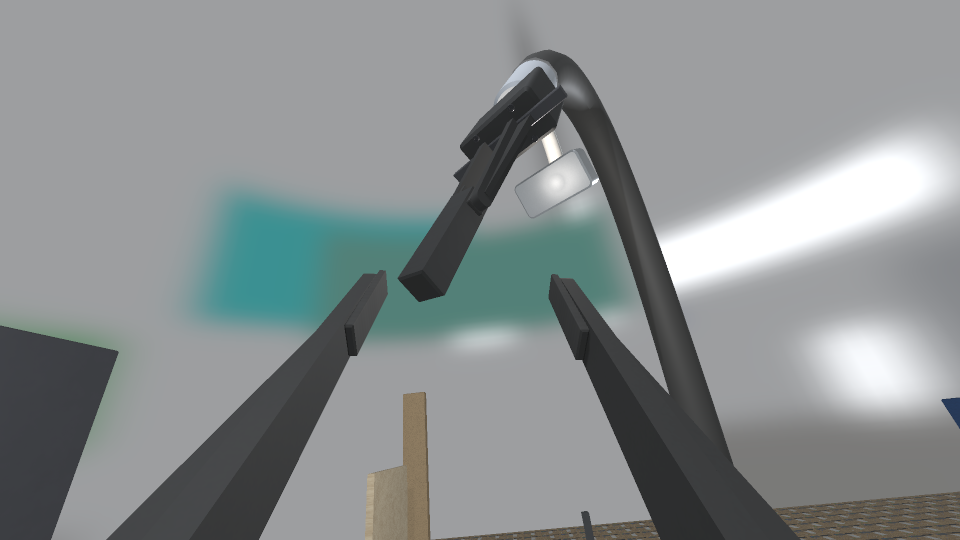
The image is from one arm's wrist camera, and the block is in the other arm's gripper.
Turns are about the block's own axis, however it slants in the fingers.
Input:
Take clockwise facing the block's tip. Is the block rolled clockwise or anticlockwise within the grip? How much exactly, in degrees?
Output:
Clockwise, 10 degrees
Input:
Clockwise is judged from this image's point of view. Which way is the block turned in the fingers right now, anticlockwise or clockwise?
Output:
Clockwise
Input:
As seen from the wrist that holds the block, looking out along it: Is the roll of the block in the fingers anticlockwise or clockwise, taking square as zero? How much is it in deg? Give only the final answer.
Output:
Anticlockwise, 10 degrees
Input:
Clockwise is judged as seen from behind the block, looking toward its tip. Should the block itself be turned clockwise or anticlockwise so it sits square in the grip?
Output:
Clockwise
